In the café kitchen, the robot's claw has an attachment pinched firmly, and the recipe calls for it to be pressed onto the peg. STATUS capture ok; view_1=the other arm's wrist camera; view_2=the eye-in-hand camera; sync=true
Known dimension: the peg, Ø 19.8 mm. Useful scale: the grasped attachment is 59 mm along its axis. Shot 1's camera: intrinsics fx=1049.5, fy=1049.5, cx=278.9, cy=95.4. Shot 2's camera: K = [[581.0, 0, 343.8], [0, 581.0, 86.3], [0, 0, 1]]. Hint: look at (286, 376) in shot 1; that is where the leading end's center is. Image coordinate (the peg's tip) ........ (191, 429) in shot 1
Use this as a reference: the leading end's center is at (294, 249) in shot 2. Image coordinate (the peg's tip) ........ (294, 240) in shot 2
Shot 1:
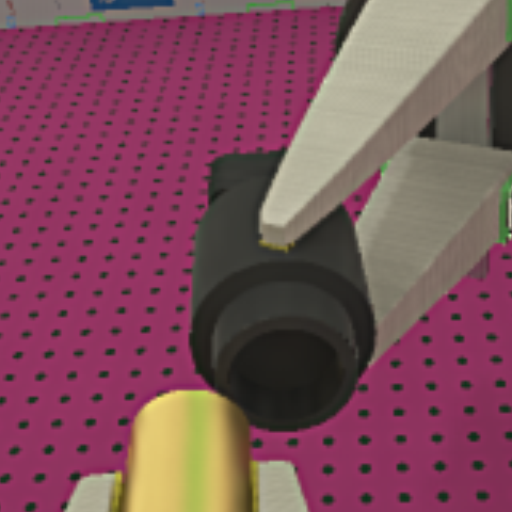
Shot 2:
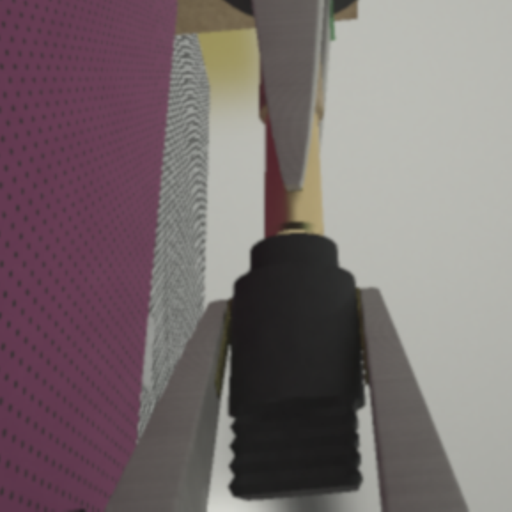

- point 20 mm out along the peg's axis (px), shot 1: (194, 353)
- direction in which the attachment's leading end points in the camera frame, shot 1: [0.05, 0.41, -0.91]
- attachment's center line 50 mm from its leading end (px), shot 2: (298, 449)
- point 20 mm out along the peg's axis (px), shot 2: (295, 302)
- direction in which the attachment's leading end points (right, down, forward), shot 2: [-0.07, -0.79, 0.61]
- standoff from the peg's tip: 9.9 mm
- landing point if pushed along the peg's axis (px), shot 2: (293, 218)
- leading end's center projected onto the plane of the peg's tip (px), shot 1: (289, 415)
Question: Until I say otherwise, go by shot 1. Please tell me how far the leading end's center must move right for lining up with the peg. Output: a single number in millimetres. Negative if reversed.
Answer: -16.3
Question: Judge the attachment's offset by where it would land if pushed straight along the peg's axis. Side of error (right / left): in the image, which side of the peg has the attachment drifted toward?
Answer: Right
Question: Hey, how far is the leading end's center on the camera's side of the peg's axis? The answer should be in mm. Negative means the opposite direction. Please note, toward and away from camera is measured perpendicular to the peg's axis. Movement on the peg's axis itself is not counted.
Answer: 2.2
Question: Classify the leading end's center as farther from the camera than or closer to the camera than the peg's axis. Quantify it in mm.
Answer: closer, 2.2 mm
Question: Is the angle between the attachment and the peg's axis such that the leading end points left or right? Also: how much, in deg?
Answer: 0°
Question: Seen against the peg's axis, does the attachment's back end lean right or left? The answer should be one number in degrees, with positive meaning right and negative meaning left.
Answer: 0
